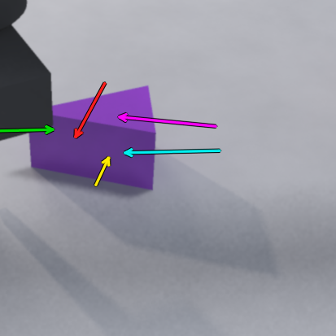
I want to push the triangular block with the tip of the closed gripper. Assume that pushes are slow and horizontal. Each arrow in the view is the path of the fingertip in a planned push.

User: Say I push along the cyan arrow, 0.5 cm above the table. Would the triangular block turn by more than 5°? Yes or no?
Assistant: Yes
